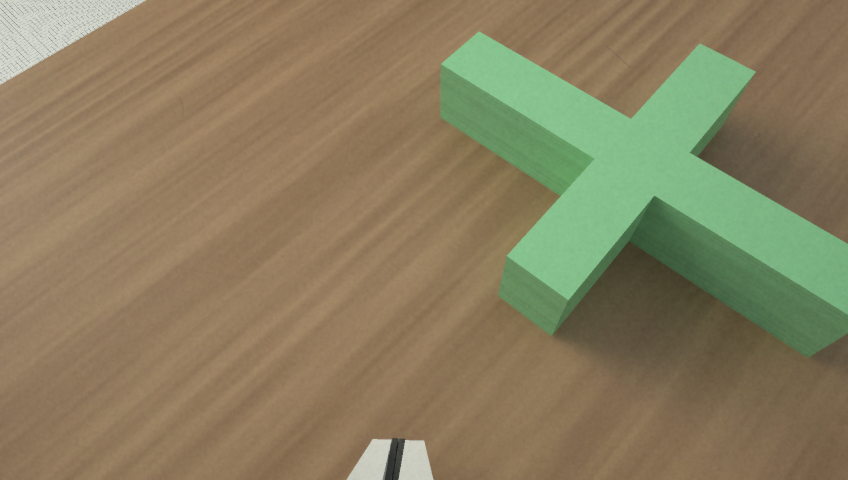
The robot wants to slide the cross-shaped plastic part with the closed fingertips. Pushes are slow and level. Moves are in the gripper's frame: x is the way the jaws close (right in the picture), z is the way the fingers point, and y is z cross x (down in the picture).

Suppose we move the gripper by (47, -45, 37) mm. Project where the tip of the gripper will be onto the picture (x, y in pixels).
(566, 253)

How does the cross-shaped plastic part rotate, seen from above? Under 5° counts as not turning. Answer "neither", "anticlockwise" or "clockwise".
neither
